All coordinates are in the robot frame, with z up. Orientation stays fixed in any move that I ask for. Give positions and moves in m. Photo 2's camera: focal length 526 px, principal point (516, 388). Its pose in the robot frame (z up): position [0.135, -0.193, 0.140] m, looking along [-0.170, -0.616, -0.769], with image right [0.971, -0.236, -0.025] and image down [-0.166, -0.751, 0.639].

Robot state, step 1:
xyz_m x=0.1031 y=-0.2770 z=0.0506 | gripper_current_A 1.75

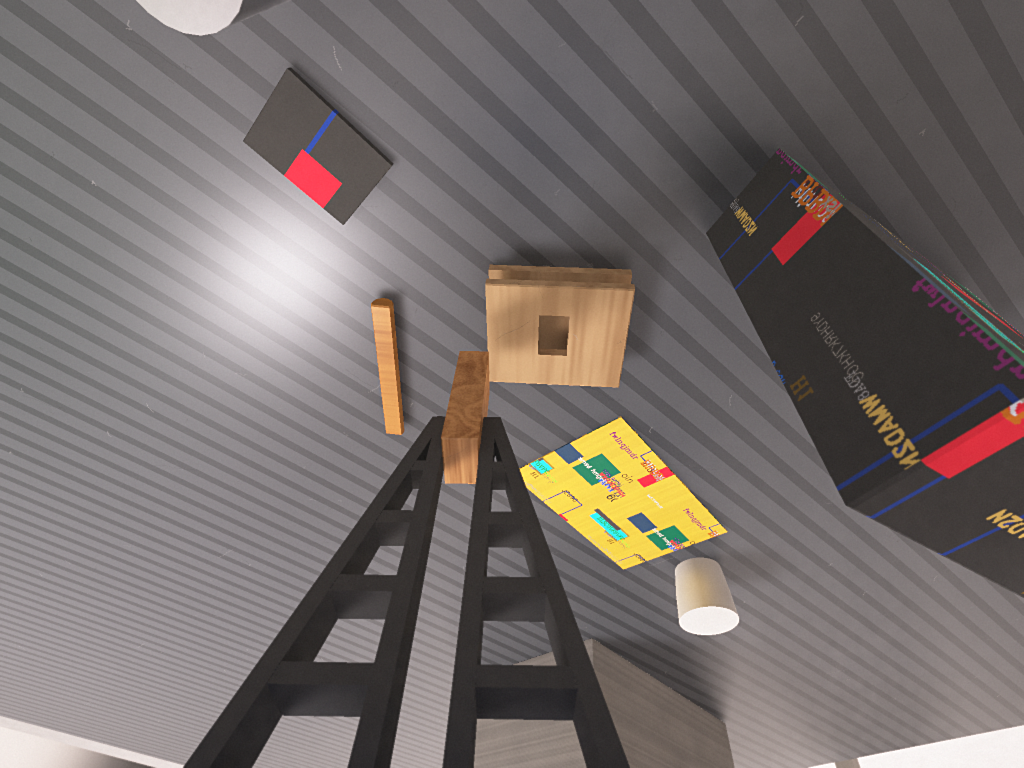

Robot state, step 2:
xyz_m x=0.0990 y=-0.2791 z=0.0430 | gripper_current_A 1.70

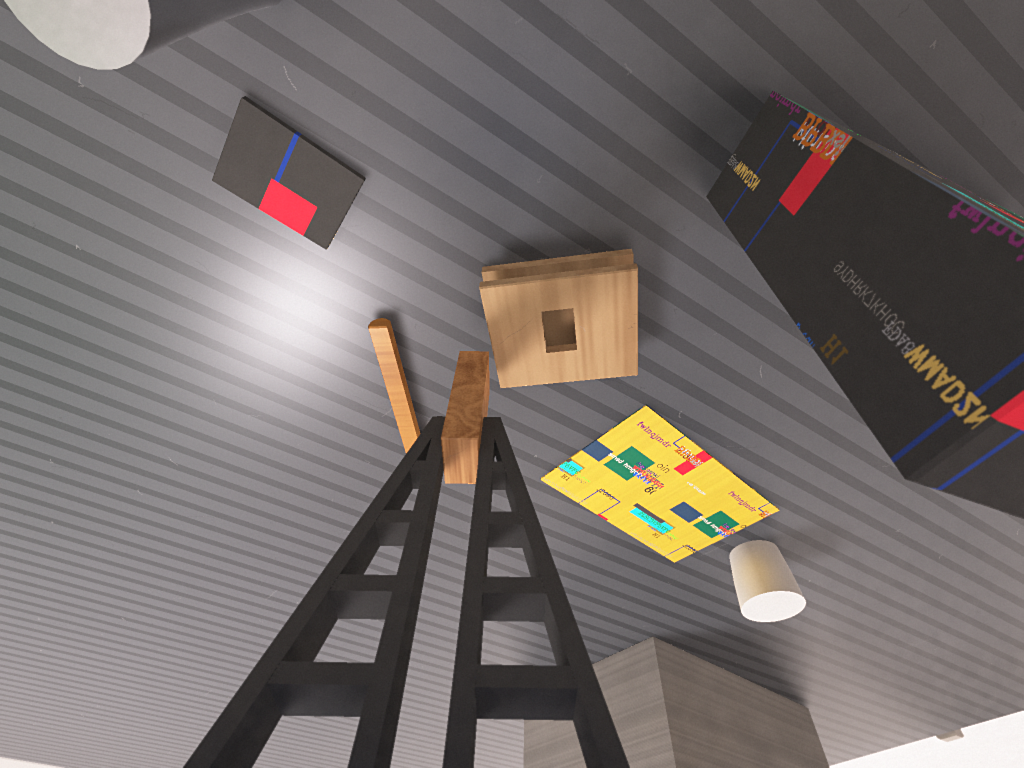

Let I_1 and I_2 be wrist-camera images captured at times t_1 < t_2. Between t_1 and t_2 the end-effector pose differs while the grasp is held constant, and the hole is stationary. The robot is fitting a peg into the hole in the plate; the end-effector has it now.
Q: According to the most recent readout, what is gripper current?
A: 1.70 A
